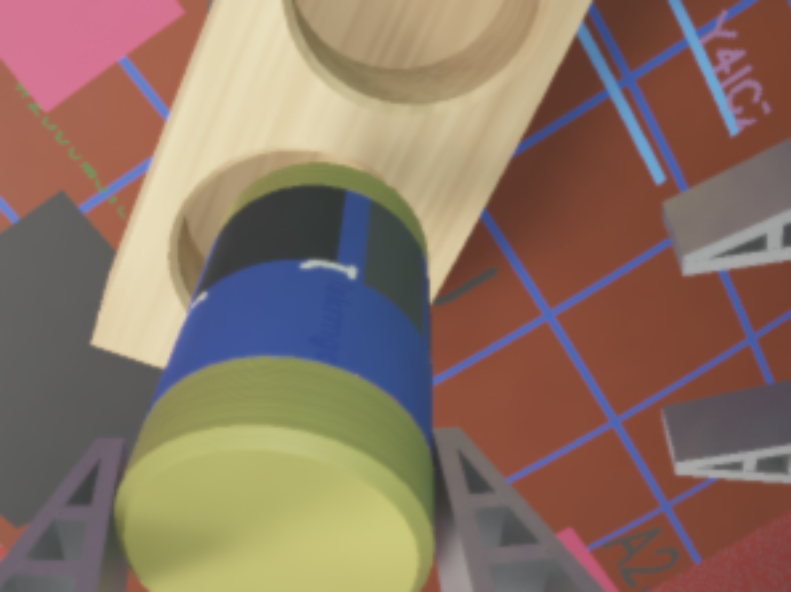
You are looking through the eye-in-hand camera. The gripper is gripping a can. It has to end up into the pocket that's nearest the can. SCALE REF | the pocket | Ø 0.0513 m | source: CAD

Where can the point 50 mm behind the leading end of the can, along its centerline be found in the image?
(295, 412)

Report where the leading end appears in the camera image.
(322, 255)

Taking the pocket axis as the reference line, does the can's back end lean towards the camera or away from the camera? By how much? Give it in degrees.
Towards, 0.9°

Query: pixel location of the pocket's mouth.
(293, 260)

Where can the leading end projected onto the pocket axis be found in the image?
(295, 298)

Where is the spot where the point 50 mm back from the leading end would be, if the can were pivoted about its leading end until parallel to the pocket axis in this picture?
(342, 413)

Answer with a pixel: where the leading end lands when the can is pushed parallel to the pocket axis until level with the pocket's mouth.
(318, 218)

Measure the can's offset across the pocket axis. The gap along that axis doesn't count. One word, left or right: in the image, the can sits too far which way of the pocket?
right

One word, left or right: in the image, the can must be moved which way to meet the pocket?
left

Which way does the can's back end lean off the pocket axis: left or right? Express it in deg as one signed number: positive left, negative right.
8.3

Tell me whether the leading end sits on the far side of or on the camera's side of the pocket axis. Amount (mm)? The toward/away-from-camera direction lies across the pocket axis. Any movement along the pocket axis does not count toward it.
Camera's side, 9.6 mm
